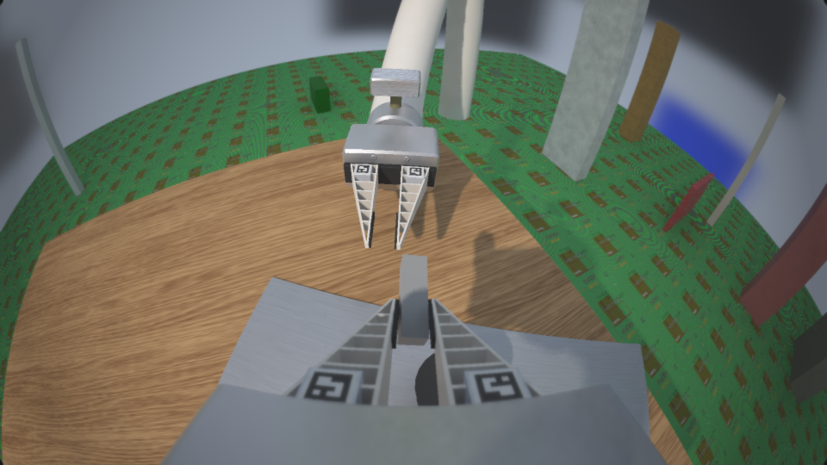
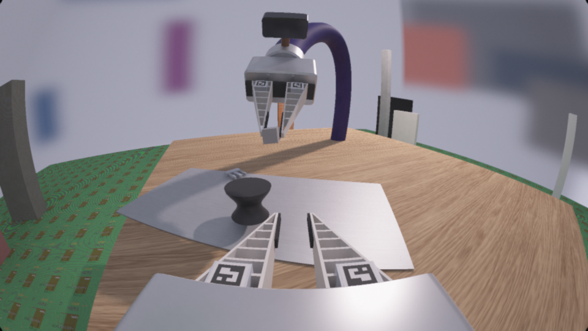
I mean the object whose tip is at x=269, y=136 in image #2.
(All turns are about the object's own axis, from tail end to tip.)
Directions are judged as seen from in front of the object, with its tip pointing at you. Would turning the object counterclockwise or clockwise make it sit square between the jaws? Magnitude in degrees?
Clockwise, 9°
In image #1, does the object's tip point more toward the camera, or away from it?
Away
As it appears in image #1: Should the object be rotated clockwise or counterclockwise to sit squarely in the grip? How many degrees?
Counterclockwise, 9°
